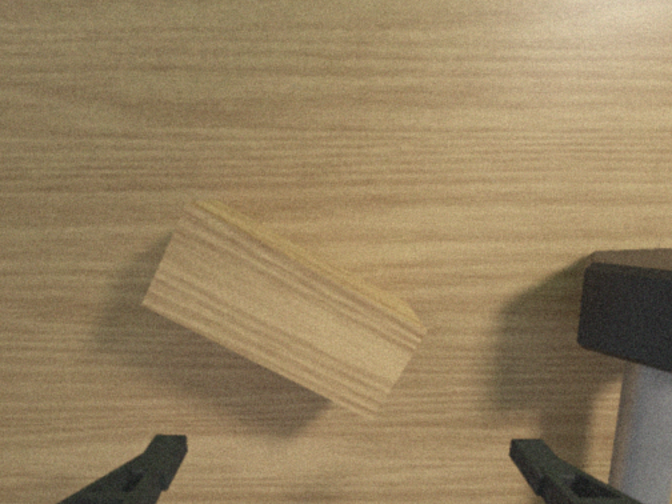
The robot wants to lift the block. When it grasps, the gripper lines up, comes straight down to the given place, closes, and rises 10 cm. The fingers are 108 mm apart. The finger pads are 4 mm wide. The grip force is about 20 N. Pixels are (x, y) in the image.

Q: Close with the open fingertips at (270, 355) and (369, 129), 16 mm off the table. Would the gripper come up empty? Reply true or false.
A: false
